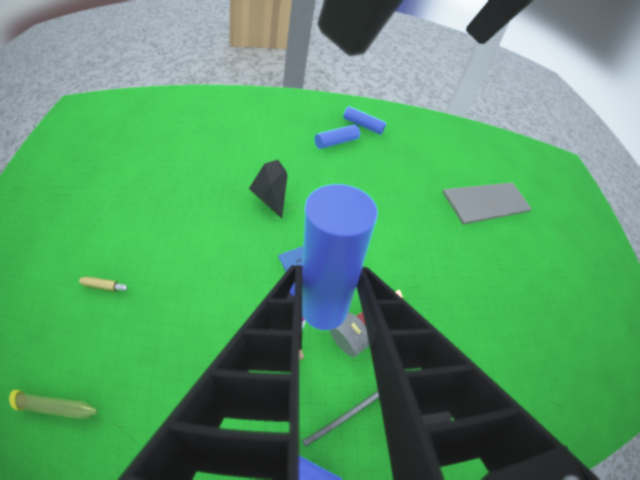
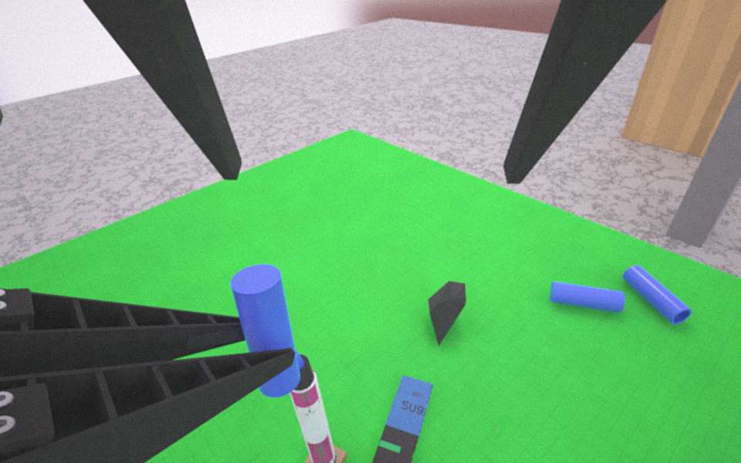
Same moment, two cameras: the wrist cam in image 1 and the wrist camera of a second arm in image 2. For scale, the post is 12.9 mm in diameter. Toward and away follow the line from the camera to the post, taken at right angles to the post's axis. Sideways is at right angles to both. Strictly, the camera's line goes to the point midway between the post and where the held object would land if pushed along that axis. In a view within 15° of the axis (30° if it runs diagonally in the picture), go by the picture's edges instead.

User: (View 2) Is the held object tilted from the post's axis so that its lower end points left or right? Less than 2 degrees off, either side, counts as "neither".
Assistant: left
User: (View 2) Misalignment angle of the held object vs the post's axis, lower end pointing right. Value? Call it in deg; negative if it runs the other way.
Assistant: -4
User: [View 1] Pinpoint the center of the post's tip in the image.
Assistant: (298, 282)
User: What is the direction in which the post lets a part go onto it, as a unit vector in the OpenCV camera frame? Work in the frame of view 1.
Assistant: [-0.14, 0.56, 0.82]
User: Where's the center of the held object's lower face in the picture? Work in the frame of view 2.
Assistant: (279, 380)
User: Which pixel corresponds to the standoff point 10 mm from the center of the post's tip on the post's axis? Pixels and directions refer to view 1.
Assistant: (301, 270)
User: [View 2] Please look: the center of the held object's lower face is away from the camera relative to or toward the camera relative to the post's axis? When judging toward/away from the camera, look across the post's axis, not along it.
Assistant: toward
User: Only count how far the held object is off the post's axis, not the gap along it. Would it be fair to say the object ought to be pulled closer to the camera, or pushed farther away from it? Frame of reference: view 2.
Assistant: pushed
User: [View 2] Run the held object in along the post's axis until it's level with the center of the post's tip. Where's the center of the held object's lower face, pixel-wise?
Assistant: (281, 385)
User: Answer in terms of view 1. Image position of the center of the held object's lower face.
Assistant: (324, 309)
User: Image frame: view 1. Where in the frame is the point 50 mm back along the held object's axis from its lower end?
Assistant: (339, 219)
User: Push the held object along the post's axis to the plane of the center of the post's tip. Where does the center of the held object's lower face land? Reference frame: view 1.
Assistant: (323, 312)
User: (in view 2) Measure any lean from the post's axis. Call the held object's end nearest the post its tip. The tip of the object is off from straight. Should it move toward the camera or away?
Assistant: away
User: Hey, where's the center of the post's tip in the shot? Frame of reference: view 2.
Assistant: (294, 354)
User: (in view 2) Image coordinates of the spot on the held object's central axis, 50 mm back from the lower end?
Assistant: (257, 287)
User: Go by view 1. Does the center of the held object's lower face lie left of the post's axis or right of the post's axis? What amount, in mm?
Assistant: right, 12.9 mm
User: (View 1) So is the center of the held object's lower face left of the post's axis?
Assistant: no
